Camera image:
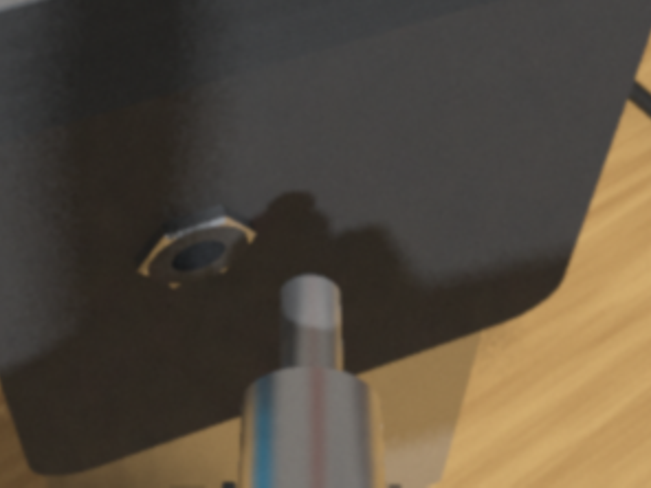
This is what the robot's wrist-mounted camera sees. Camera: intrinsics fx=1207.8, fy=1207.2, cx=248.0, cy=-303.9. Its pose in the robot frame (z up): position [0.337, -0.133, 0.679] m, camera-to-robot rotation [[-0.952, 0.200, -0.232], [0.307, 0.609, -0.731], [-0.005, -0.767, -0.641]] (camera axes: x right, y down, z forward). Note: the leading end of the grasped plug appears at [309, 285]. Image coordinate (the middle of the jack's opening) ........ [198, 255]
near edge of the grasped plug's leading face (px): [307, 273]
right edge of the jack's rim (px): [225, 245]
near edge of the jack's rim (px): [193, 243]
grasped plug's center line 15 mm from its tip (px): [311, 456]
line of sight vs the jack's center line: 65 deg
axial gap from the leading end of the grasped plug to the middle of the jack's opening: 1.15 cm
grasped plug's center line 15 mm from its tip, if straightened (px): [371, 459]
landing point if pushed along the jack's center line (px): [270, 174]
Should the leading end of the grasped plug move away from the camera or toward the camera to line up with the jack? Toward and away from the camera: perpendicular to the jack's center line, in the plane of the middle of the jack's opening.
away
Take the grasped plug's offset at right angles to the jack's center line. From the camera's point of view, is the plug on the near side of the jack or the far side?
The near side.
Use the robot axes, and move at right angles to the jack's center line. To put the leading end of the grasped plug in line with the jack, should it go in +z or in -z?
-z
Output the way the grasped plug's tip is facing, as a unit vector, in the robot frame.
[-0.33, -0.93, -0.16]
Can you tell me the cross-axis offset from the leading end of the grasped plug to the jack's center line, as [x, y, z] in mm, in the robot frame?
[7.8, 0.0, -12.1]
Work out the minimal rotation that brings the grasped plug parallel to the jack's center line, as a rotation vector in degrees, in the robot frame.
[-9, 0, 20]
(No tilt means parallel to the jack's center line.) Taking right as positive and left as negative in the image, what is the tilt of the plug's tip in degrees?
18°
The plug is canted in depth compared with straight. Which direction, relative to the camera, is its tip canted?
Away from the camera
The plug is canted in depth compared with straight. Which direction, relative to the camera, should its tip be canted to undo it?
Toward the camera
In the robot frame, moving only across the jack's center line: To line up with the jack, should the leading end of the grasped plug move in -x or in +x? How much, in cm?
+x, 0.78 cm
